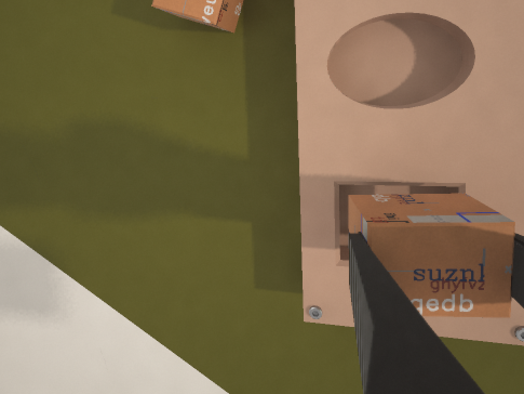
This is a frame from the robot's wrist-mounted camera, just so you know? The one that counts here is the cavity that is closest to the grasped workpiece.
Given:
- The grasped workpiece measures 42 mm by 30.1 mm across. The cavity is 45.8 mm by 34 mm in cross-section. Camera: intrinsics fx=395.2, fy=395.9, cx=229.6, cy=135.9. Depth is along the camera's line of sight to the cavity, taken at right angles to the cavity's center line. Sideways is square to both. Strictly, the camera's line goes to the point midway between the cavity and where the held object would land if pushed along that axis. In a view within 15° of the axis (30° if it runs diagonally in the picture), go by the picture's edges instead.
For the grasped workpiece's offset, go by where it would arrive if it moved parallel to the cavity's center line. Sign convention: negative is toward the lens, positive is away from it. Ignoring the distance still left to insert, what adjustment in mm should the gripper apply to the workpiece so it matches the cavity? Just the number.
2.1
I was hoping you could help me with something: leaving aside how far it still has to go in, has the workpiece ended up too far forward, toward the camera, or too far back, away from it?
forward
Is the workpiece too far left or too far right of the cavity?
right
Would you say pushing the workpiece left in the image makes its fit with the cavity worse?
No
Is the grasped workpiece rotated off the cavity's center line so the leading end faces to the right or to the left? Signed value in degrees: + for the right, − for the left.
-9
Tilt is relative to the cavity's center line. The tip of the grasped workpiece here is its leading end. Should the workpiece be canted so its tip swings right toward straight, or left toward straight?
Right
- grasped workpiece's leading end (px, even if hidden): (404,231)
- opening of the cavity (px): (397,226)
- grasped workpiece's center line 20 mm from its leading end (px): (424,254)
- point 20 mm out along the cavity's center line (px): (404,246)
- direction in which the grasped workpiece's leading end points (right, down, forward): [0.11, -0.13, 0.99]
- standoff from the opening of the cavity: 0.0125 m
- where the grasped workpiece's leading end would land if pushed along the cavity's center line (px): (399,220)
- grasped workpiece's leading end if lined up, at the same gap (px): (401,238)
